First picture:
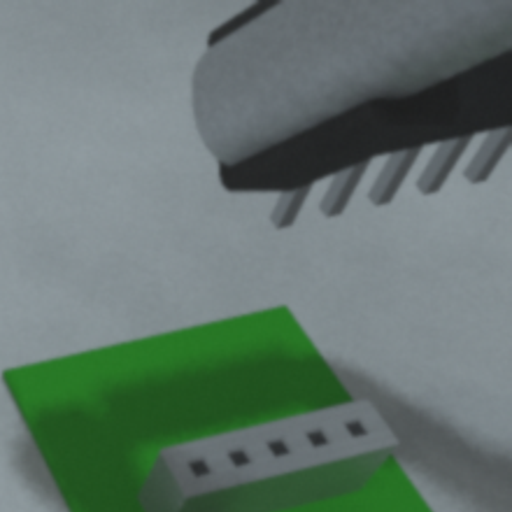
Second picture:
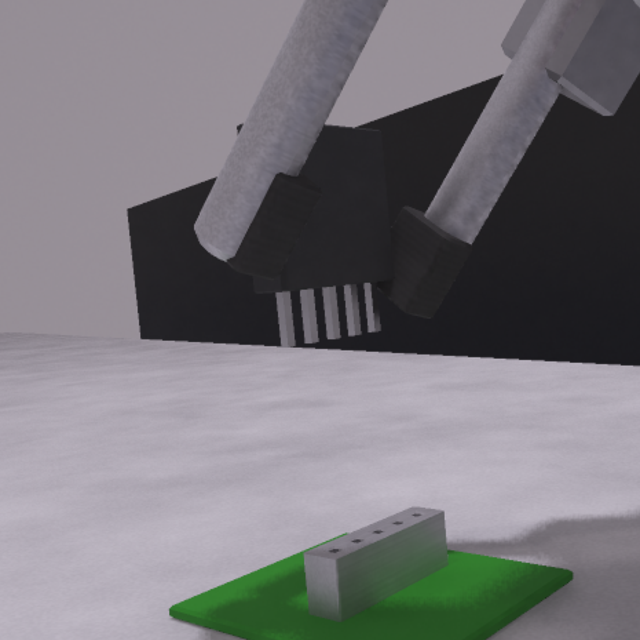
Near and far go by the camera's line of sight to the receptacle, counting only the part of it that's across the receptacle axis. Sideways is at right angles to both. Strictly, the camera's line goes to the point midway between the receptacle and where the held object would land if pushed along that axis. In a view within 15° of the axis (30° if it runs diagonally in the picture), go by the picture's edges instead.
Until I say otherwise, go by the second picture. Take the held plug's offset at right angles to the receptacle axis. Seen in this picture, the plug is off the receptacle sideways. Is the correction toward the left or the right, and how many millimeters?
Toward the right, 4.4 mm

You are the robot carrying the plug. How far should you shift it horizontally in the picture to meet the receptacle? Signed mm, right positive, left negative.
+4.4 mm

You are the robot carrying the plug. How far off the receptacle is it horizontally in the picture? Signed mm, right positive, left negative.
-4.4 mm

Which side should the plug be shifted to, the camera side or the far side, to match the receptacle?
The camera side, 4.1 mm.

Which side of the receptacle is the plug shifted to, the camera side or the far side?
The far side, 4.1 mm.
